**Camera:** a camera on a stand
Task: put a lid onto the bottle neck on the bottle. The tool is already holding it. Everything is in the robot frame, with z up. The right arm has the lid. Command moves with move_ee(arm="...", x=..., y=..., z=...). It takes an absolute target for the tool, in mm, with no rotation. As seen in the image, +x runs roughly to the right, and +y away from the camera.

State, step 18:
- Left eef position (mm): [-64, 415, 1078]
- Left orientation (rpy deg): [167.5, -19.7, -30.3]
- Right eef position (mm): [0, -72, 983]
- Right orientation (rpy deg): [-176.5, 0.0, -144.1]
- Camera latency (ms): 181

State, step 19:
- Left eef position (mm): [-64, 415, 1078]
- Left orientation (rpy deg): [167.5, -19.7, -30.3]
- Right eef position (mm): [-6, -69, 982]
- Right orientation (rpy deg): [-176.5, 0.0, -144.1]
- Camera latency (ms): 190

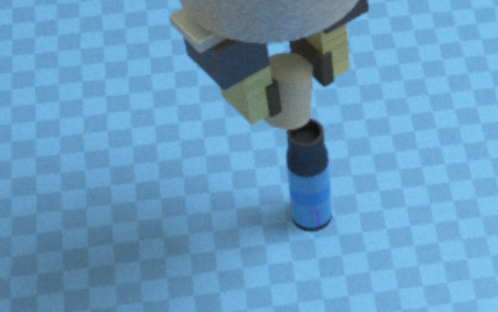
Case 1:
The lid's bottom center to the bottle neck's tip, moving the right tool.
move_ee(arm="right", x=1, y=-51, z=948)

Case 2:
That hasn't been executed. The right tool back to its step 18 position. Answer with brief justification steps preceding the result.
Now at [-6, -69, 982]
Move by [6, -3, 1]
x: -6 + 6 = 0
y: -69 - 3 = -72
z: 982 + 1 = 983
So: move_ee(arm="right", x=0, y=-72, z=983)

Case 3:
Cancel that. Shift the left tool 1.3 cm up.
move_ee(arm="left", x=-64, y=415, z=1091)

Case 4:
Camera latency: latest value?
190 ms
